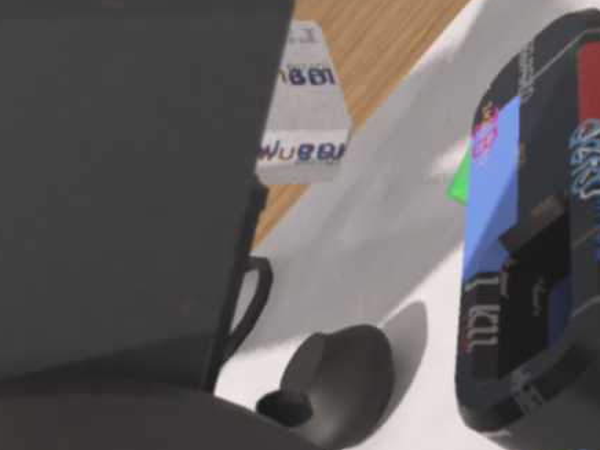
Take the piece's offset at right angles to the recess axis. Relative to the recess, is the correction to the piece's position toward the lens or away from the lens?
Toward the lens

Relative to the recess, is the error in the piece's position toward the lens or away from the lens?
Away from the lens

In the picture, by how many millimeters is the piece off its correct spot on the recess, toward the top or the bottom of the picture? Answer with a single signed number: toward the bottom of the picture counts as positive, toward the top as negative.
-7.8 mm

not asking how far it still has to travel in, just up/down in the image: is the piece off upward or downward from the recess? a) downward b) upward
b

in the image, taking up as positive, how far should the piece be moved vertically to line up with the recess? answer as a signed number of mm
-7.8 mm

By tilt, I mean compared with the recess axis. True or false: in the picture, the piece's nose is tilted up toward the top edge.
True
